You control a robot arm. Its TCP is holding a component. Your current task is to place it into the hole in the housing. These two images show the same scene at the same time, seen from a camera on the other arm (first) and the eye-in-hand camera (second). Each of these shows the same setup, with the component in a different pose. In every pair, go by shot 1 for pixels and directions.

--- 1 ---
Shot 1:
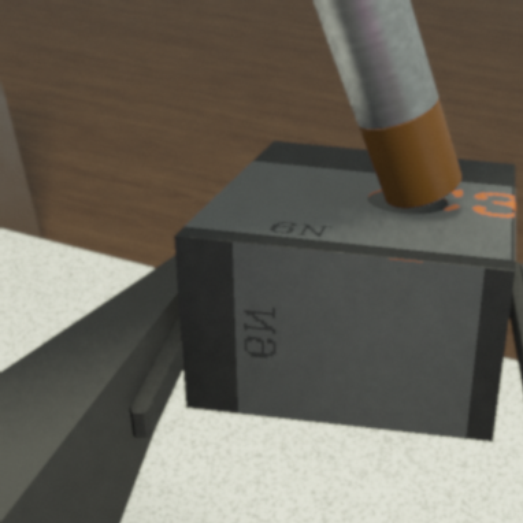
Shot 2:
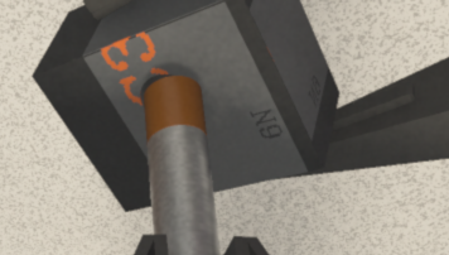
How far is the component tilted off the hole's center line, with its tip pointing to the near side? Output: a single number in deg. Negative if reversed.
-9
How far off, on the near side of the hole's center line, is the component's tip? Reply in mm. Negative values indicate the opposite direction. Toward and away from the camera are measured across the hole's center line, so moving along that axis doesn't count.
2.9
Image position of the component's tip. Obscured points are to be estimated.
(423, 189)

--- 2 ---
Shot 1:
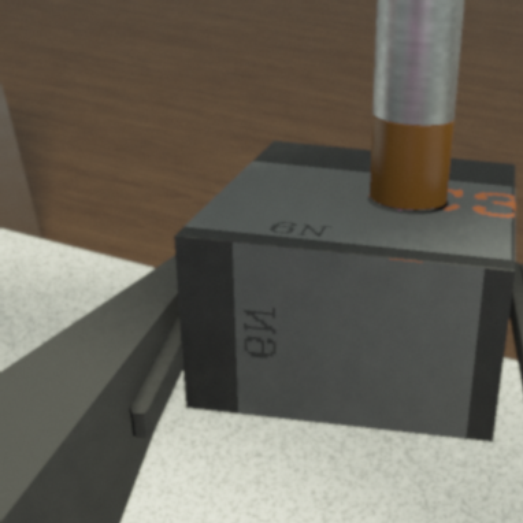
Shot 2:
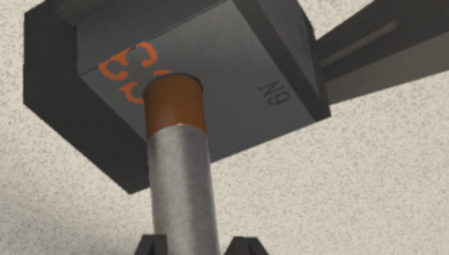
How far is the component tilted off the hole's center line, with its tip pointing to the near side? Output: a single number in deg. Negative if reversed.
0
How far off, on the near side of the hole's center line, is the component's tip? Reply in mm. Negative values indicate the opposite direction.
0.0
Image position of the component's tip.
(408, 199)

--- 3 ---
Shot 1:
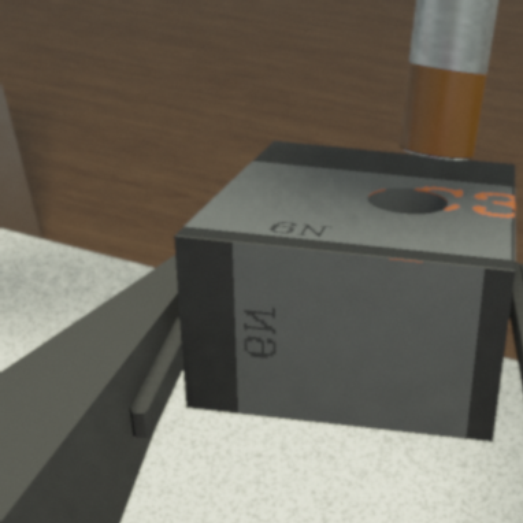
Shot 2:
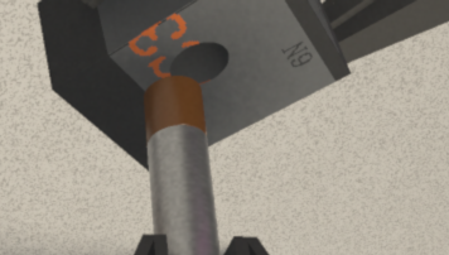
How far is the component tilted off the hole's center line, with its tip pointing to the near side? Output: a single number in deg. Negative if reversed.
6
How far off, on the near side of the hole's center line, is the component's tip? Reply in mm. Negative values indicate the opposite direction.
-5.2
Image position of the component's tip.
(435, 152)

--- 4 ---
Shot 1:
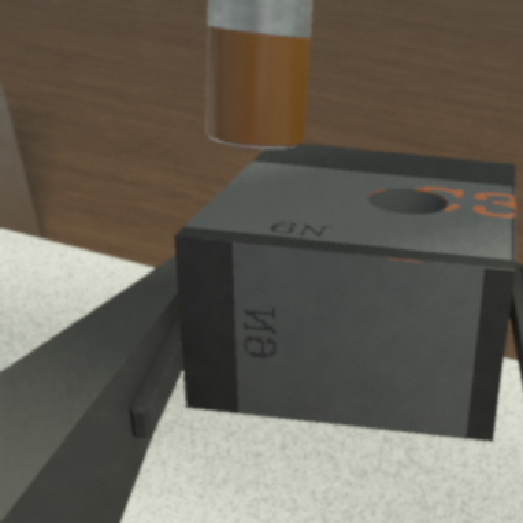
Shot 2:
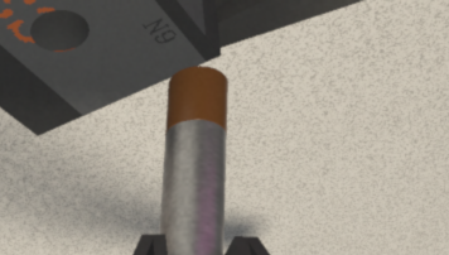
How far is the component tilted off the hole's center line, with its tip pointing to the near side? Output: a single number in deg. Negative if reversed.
5
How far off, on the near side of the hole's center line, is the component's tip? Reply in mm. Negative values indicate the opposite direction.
16.5
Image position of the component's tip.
(254, 140)
